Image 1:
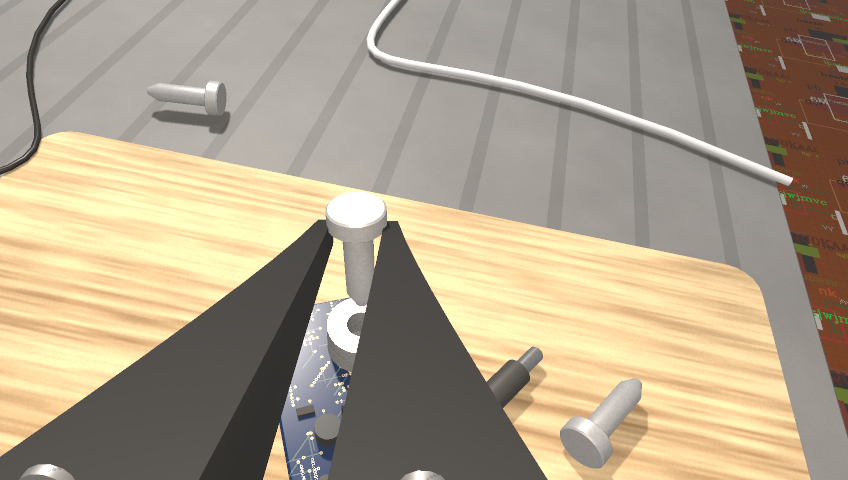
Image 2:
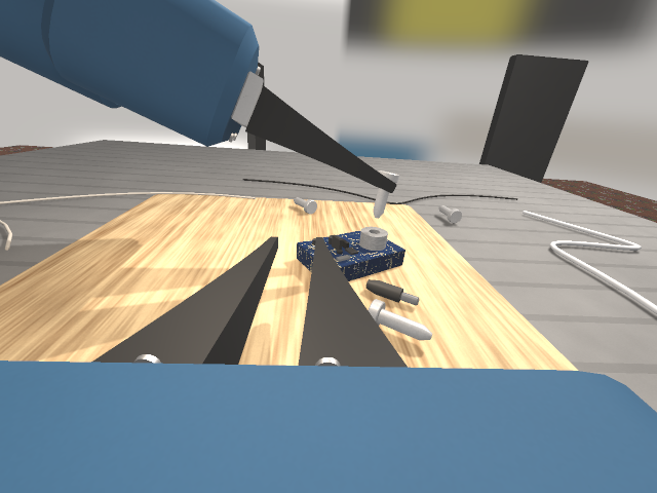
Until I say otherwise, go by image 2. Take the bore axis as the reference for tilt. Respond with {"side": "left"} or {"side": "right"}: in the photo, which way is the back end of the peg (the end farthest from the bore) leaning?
{"side": "right"}
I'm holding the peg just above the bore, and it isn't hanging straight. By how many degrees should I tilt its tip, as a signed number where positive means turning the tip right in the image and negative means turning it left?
6°
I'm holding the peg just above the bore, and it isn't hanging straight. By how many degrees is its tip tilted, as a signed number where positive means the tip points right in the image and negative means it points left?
-6°
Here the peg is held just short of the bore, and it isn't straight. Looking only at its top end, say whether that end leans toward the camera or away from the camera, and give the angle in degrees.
Away from the camera, 9°
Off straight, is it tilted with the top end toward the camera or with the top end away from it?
Top away
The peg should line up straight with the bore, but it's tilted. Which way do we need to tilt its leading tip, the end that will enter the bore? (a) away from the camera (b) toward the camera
a
